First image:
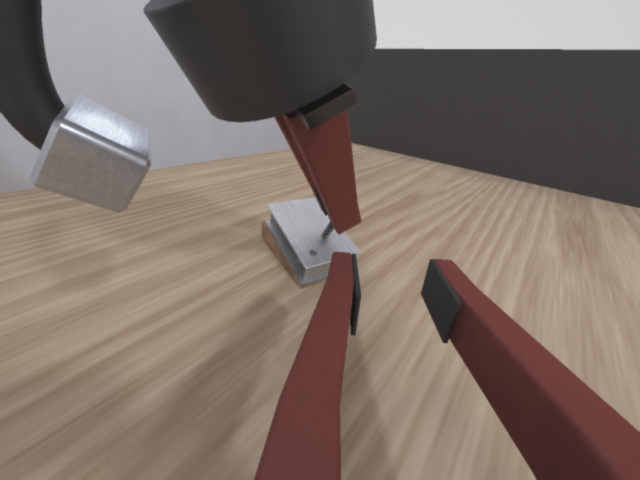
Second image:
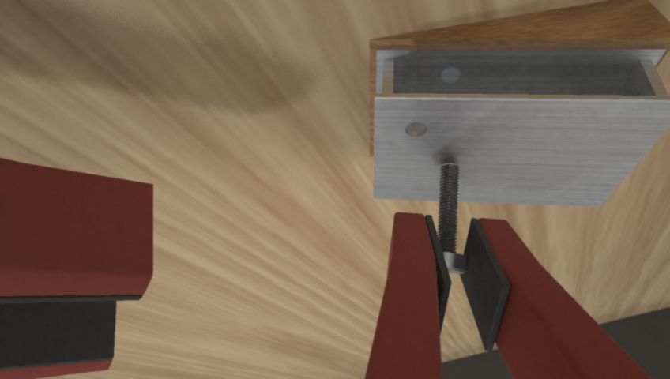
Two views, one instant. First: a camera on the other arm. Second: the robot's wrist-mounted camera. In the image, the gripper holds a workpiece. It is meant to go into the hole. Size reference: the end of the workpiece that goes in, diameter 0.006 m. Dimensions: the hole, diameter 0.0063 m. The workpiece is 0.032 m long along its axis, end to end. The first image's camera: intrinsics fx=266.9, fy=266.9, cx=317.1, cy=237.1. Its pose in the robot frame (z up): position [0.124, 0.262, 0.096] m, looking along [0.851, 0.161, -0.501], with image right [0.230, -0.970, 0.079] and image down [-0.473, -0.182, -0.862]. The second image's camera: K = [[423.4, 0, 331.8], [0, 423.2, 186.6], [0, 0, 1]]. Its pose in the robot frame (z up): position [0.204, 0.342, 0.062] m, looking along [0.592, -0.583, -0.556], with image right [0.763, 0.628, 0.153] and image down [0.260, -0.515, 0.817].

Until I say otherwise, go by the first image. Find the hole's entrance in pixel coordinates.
(313, 252)
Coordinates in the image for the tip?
(323, 237)
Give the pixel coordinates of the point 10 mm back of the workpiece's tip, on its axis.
(329, 228)
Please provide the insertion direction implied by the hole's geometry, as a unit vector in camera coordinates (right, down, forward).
[-0.20, 0.72, 0.66]
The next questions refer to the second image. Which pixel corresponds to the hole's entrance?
(416, 129)
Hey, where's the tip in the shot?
(450, 166)
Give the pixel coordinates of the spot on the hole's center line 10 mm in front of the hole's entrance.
(416, 157)
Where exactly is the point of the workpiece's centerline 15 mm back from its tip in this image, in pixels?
(448, 213)
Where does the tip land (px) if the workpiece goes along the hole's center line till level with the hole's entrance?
(450, 163)
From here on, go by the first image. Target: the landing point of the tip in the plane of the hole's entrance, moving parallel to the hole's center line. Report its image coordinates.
(323, 238)
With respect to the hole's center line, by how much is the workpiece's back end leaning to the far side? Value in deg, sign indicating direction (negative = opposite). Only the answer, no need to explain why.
9.5
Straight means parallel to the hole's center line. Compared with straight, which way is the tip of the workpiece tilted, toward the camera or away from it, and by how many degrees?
Toward the camera, 9.5°
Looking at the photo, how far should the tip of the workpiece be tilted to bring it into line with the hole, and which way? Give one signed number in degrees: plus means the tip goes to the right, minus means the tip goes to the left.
15.6°
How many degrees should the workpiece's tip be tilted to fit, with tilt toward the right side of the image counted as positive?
15.6°
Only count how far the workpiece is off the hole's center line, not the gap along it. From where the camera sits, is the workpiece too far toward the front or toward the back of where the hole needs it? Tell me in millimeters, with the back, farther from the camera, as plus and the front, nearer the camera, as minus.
+19.1 mm
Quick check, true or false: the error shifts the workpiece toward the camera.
False
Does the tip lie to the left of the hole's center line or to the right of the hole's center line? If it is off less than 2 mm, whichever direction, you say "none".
right
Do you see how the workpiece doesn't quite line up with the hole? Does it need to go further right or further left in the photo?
It needs to go further left.
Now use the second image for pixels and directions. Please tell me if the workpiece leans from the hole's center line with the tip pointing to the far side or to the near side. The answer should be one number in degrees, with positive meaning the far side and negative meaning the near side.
-17.3
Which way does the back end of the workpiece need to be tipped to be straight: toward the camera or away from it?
The back end needs to be tipped toward the camera.
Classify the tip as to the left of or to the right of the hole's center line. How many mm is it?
9.3 mm right
